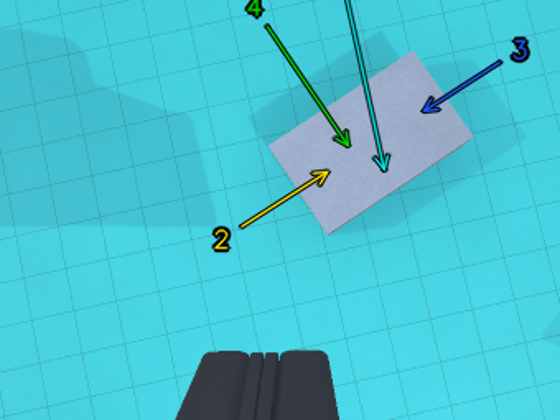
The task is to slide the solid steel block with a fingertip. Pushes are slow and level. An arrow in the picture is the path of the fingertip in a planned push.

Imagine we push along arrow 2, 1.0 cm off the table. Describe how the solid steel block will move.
It slides along with almost no turn.
